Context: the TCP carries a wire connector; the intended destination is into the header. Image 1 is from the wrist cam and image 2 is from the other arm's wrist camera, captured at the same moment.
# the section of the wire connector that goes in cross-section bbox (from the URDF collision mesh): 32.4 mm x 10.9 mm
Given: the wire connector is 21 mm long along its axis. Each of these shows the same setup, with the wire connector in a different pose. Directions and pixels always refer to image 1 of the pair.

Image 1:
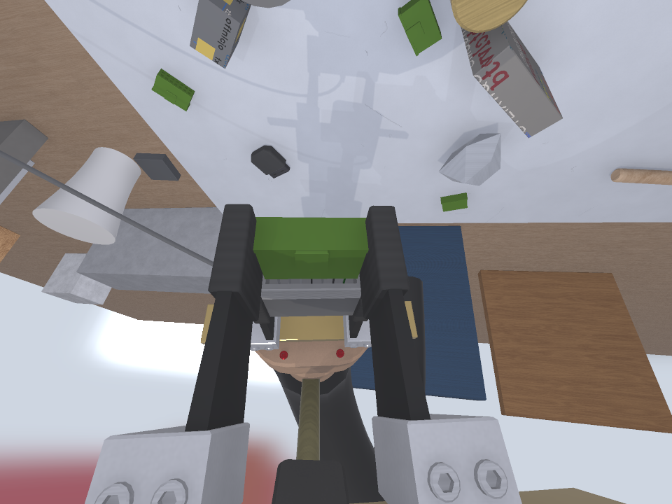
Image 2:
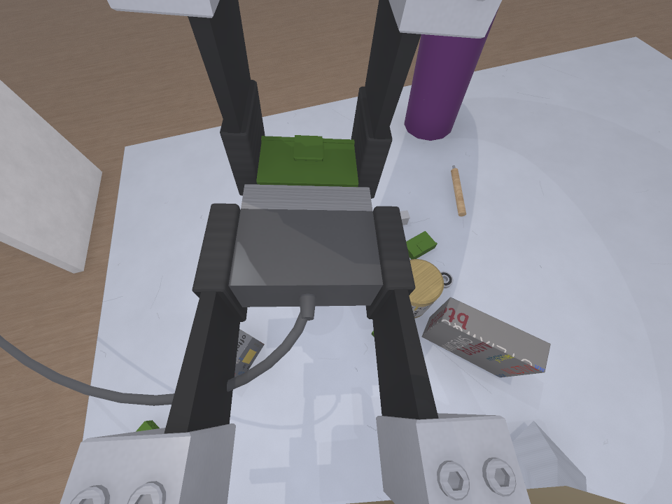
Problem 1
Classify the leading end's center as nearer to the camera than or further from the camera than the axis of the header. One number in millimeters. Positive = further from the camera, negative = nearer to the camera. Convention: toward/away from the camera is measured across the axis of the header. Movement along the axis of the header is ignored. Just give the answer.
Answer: 0
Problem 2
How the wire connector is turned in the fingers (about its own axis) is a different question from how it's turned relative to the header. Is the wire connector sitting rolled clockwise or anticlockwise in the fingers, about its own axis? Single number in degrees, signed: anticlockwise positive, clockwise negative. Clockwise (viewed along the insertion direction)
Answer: 0
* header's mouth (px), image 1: (311, 269)
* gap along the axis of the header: 3 mm

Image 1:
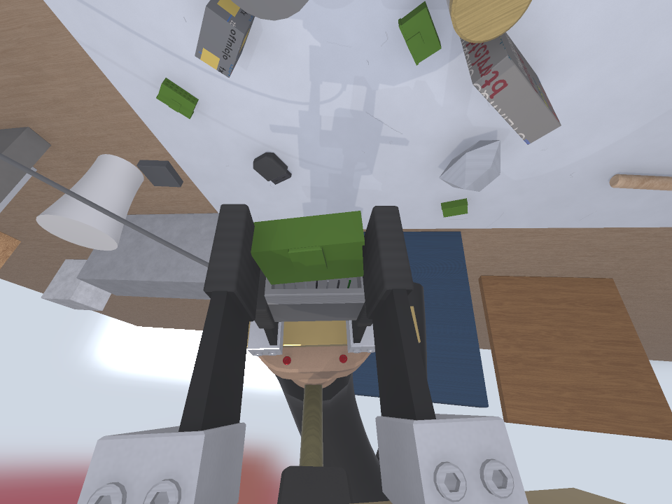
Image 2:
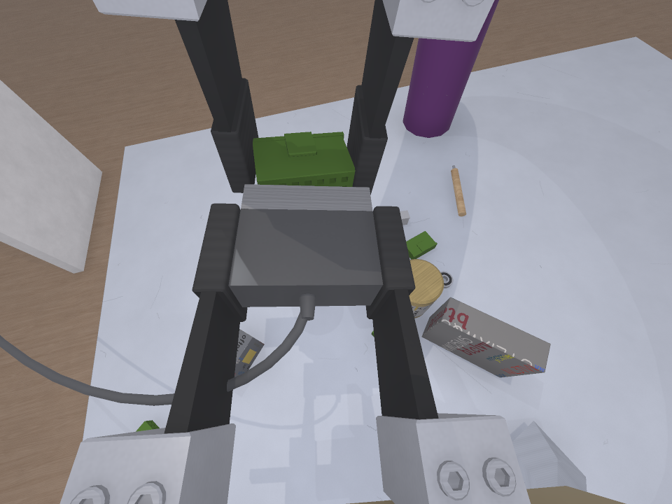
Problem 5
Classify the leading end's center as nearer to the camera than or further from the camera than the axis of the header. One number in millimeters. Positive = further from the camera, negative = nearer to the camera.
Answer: 0
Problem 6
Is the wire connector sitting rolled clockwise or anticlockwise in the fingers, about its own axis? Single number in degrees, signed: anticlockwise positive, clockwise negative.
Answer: 0
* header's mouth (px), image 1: (316, 274)
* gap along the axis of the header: 6 mm
